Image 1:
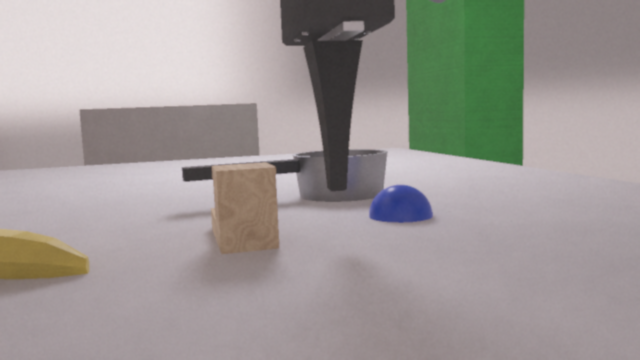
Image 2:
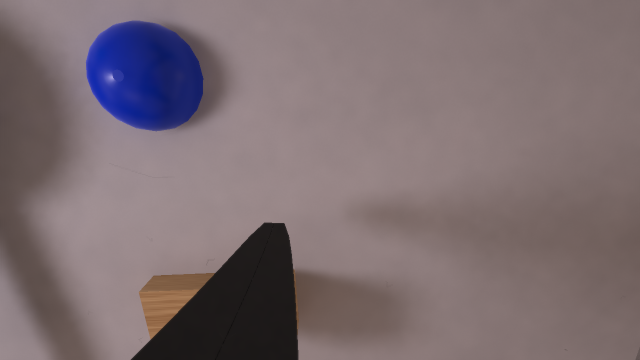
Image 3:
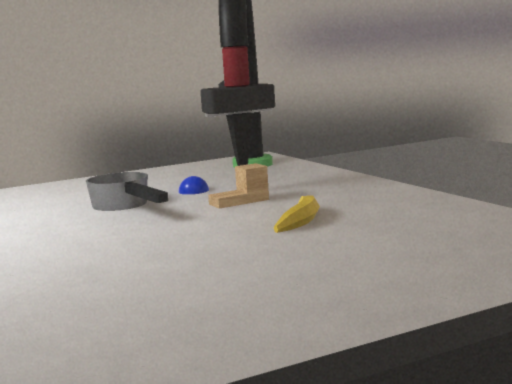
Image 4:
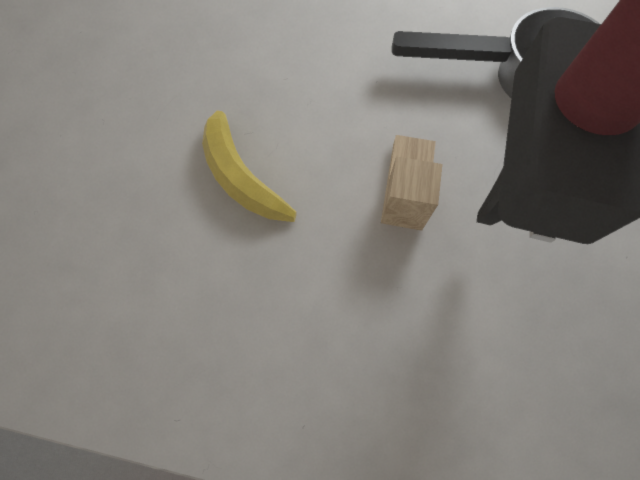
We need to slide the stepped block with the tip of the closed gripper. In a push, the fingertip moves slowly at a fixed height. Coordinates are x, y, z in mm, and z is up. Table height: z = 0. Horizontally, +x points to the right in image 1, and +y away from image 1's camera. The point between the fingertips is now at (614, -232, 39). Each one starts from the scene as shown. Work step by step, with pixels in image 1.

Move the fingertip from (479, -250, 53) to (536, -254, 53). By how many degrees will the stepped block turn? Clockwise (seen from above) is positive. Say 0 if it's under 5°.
Center of mass: (243, 210)
Path: (148, 182) to (227, 179)
Looking along the push, its line passes 34 mm right of the center of mass.
Pushing on the right turns it counterclockwise.
Answer: -16

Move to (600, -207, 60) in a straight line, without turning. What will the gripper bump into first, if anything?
Path of the gripper's tip: (337, 190) to (317, 160)
Height above the table: 39 mm to 60 mm
Nothing is in the way.
Answer: Nothing

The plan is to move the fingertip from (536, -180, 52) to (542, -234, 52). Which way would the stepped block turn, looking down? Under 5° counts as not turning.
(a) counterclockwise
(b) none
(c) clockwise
Center of mass: (243, 210)
Path: (242, 169) to (240, 176)
The line of the push goes through the center of mass.
That leaves almost no lever to turn it.
Answer: b
